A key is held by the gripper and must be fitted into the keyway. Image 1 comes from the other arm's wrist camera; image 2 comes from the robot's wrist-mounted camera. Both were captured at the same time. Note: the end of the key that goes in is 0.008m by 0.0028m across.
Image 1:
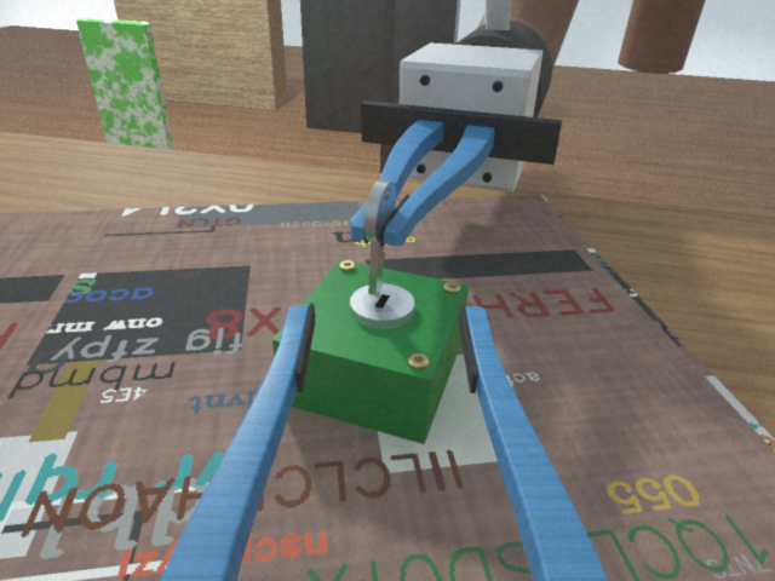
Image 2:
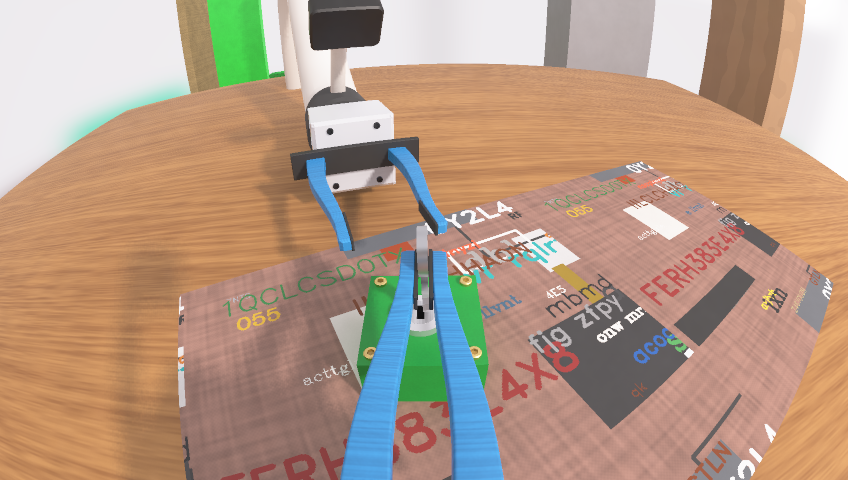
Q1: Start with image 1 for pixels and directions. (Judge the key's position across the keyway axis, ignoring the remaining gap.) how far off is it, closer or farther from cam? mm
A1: farther, 1 mm
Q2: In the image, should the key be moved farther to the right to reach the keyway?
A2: Yes
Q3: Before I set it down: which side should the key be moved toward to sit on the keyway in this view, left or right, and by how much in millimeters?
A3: Right, 2 millimeters
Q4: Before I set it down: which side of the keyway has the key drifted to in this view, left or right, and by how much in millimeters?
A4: Left, 2 millimeters
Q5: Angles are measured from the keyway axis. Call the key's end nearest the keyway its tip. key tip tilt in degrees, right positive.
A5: -2
